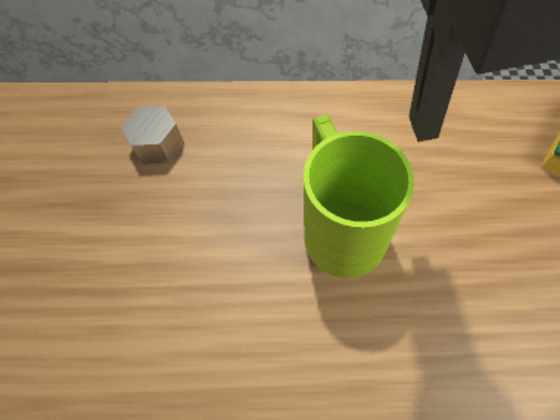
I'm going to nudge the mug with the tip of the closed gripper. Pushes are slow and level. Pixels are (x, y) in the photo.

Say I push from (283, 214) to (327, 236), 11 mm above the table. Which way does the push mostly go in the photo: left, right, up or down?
right

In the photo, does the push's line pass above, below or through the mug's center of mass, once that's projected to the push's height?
Below it

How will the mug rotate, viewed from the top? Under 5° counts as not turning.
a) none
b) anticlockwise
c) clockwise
b
